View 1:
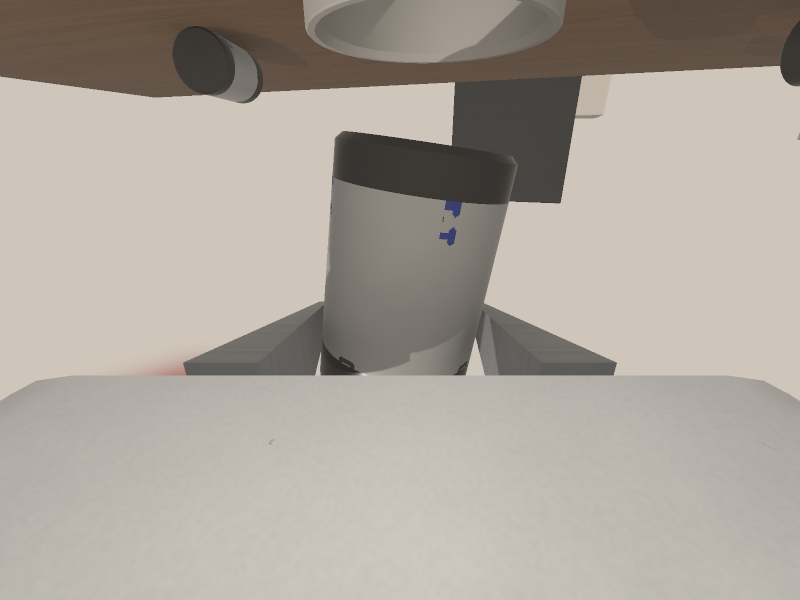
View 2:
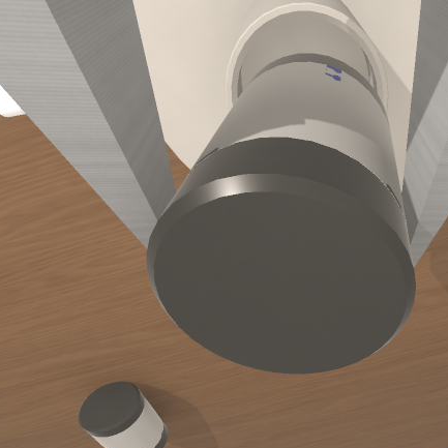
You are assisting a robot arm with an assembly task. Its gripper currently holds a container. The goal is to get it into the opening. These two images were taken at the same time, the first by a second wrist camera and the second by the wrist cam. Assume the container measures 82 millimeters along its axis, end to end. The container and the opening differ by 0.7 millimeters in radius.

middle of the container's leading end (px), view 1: (427, 144)
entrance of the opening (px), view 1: (430, 37)
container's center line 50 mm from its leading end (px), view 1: (403, 298)
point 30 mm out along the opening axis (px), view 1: (427, 160)
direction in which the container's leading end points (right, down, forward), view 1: [0.14, -0.91, -0.38]
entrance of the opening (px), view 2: (309, 105)
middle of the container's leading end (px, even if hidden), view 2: (314, 141)
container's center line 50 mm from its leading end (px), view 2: (300, 218)
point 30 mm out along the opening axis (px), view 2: (314, 136)
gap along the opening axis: 2.55 cm
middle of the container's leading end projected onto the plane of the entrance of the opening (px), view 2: (310, 115)
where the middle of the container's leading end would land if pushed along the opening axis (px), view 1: (430, 41)

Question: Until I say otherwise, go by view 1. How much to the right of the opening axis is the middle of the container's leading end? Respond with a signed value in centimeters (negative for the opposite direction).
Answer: -0.02

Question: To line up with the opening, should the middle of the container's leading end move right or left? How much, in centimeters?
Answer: right, 0.02 cm

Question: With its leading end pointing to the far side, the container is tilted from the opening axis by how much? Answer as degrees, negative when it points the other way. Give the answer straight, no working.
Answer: 1

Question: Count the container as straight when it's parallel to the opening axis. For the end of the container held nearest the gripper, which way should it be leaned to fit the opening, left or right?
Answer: right

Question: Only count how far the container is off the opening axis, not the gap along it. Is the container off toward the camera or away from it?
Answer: away

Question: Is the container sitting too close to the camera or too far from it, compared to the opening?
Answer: Too far
